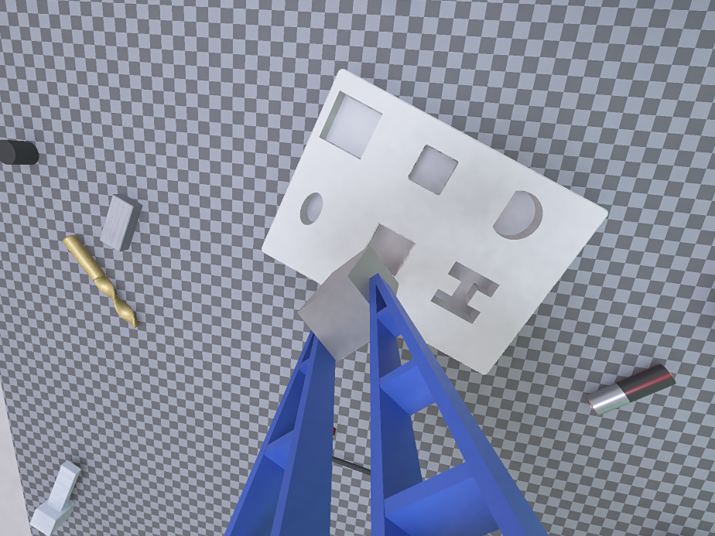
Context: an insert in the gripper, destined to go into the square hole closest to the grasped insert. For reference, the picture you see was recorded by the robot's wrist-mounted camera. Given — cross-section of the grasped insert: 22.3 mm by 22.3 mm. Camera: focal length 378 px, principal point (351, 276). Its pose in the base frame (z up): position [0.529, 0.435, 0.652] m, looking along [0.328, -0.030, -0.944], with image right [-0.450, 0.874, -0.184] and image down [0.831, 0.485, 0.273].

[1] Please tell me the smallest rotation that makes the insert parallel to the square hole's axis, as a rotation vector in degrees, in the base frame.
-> [0, 0, 0]
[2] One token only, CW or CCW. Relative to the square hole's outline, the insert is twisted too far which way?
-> CW
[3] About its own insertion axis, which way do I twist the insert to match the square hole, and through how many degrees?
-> Counterclockwise, through 24 degrees.
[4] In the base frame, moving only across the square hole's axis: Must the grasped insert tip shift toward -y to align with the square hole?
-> No
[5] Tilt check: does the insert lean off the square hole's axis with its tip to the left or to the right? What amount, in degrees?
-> 0 degrees
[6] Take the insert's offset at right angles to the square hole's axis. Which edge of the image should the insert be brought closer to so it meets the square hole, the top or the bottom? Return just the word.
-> bottom
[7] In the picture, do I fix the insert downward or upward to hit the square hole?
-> Fix it downward in the picture.
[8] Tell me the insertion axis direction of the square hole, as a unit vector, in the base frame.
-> [0.00, 0.00, -1.00]
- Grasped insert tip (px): (365, 278)
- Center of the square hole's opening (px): (387, 250)
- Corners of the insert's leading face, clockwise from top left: (332, 272), (369, 244), (398, 283), (360, 309)
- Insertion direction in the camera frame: [0.18, -0.27, 0.94]
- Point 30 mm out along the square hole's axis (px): (382, 261)
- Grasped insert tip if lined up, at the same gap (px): (373, 282)
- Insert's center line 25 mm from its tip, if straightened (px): (355, 295)
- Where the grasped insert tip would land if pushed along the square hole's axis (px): (381, 247)
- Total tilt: 0 degrees
